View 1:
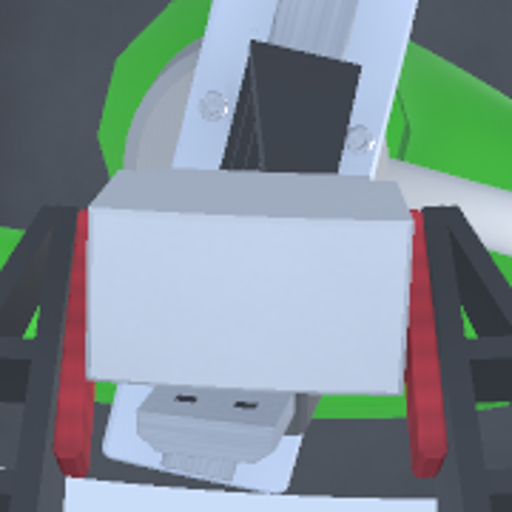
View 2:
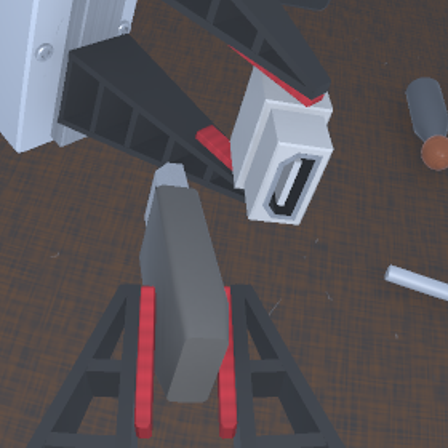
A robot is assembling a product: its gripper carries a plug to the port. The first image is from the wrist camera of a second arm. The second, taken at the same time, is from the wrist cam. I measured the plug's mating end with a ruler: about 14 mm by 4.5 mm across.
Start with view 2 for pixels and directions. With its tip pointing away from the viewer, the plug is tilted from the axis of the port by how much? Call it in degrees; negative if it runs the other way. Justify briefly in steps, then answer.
If it were straight, the plug would be seen about 45° from end-on
It's seen about 34° from end-on
Its rear end leans 45 - 34 = 11° toward the viewer, so its tip points away from the viewer
Answer: 11
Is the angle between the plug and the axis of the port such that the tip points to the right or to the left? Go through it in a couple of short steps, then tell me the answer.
Tip at (161, 195)
30 mm back along its center line: (184, 310)
If it were straight, that would be at (160, 335)
The difference has a component of 28.1 px to the right
At about 6.88 px/mm, that's 28.1 / 6.88 = 4.1 mm
Its rear end leans asin(4.1 / 30) = 8° that way, so its tip points to the left
Answer: Left
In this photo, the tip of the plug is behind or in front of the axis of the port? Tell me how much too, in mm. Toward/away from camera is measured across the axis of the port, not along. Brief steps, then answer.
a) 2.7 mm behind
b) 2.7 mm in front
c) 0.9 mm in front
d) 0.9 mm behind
View 2: tip at (161, 195), port at (289, 187)
View 1: tip at (204, 440), port at (258, 225)
Let g be the gap along the axis, d the offset away from view 2's camera, and s the offset to the right in view 2
s ≈ -23.2 mm
In view 2 it looks -3.0 mm out along the axis: 0.71 g + 0.7 d + 0.09 s = -3.0
In view 1 it looks -2.2 mm across the axis (right is positive): -0.98 d + 0.21 s = -2.2
Solving: g = 1.4 mm, d = -2.7 mm
Answer: b
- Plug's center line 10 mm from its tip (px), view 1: (231, 398)
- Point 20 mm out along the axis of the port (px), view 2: (305, 272)
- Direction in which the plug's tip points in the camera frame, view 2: [-0.15, -0.38, 0.91]
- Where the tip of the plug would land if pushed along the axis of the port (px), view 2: (162, 188)
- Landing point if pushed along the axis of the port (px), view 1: (202, 446)
